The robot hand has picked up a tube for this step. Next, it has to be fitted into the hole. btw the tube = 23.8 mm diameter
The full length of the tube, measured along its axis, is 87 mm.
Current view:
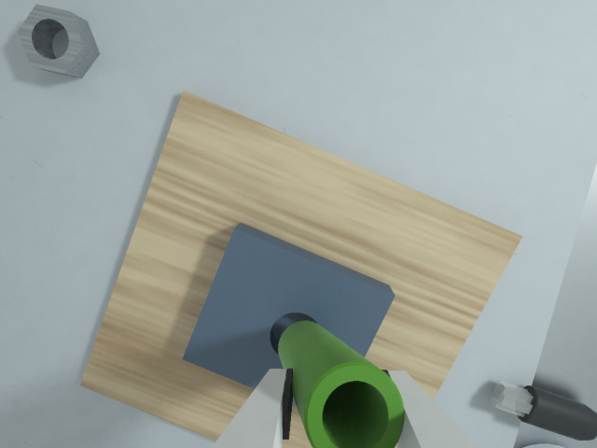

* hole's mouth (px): [296, 337]
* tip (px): [304, 347]
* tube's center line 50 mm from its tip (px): [325, 376]
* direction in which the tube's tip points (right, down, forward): [-0.12, 0.13, 0.98]
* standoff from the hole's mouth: 7 mm
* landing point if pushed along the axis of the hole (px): [305, 340]
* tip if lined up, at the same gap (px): [295, 344]
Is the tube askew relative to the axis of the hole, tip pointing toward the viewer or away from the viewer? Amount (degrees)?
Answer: away, 18 deg
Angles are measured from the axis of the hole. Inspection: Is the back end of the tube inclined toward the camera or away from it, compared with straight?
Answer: The back end is inclined 18° toward the camera.
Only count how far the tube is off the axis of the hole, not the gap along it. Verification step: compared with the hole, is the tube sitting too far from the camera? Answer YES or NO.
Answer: YES
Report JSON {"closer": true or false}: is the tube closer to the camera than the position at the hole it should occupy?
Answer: {"closer": false}
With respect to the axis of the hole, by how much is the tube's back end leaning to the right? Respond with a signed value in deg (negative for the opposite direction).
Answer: 8
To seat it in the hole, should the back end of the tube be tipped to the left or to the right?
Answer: left
